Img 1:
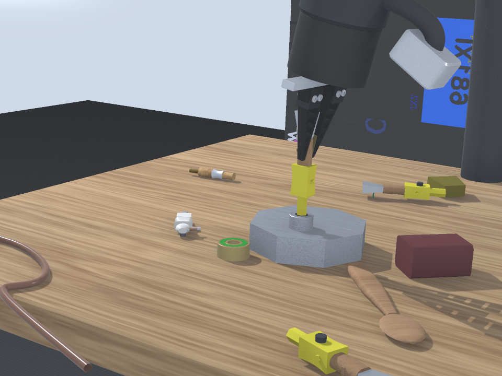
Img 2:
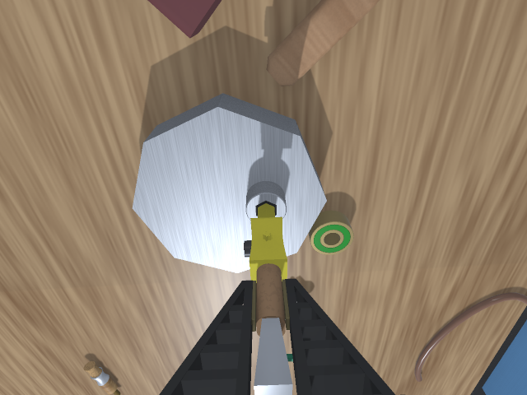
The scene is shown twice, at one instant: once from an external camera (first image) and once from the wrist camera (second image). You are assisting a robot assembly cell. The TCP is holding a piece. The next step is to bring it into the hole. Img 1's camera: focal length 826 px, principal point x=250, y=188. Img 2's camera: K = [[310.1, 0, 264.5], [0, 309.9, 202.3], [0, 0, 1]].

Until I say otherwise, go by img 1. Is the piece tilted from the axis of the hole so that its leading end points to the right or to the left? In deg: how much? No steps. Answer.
0 degrees
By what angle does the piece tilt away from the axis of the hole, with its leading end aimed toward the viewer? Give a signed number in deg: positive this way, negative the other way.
0
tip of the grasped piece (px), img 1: x=301, y=214
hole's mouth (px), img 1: x=301, y=214
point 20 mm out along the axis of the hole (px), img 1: x=302, y=190
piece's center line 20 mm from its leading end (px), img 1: x=302, y=189
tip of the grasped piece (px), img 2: x=266, y=210
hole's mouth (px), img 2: x=266, y=210
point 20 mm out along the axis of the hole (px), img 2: x=267, y=238
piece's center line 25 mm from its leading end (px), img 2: x=267, y=246
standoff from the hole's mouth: 0.1 mm
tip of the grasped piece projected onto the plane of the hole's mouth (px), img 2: x=266, y=210
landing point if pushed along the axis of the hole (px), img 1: x=301, y=214
